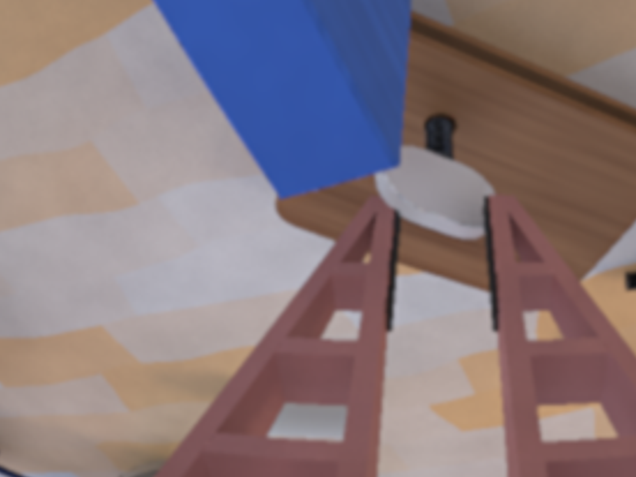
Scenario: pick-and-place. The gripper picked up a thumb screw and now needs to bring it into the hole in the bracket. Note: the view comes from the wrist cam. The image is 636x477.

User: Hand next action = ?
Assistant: It's lined up and straight, so slide it straight in.
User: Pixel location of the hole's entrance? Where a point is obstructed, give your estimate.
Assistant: (440, 126)
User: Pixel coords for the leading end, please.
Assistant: (439, 127)
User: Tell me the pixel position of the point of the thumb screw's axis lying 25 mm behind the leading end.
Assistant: (438, 207)
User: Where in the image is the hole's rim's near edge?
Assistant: (440, 113)
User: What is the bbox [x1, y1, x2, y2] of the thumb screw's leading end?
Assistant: [426, 116, 452, 137]
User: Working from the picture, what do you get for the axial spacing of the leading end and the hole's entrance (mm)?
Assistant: 0.2 mm
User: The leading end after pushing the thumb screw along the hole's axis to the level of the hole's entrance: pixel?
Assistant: (439, 127)
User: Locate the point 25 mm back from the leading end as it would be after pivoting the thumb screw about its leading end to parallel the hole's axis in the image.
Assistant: (438, 207)
